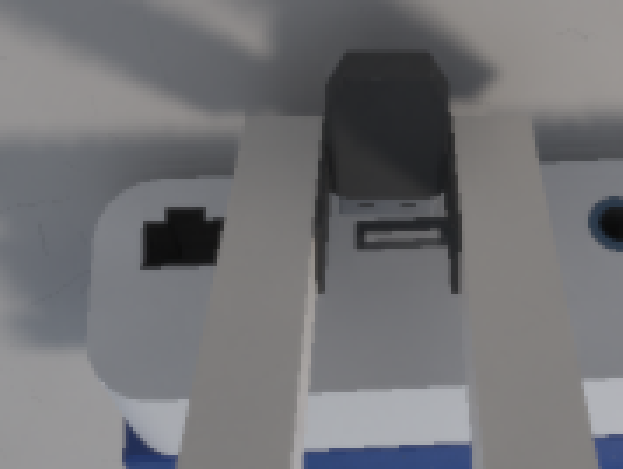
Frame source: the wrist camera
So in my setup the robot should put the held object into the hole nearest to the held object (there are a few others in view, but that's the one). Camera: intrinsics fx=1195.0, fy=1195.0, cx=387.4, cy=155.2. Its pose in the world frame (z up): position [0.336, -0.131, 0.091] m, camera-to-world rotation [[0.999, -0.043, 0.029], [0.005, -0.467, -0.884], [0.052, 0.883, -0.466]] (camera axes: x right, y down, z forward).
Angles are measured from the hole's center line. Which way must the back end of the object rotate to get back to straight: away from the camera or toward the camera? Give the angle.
Toward the camera, 9°

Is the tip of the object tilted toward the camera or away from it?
toward

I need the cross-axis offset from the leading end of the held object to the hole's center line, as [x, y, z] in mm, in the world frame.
[2.3, 0.0, 1.1]

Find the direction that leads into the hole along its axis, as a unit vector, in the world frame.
[0.00, -1.00, 0.00]

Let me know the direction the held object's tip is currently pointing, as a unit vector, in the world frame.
[0.00, -0.99, 0.16]

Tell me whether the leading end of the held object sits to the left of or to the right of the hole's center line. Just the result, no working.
Left

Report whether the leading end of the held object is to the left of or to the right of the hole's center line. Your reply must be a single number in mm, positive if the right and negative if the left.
-2

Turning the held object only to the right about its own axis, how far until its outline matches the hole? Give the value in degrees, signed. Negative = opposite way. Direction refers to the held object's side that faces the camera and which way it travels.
+3

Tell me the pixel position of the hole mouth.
(402, 233)

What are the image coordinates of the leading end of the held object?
(387, 203)

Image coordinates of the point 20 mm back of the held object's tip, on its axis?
(387, 121)

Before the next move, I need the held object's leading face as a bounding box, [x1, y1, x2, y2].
[339, 191, 436, 216]

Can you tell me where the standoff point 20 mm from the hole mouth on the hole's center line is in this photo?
(404, 175)

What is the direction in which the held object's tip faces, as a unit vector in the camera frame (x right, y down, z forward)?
[0.00, 0.60, 0.80]

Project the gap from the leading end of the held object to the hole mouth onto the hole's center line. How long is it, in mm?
9 mm

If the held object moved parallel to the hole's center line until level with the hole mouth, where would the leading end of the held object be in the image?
(387, 227)
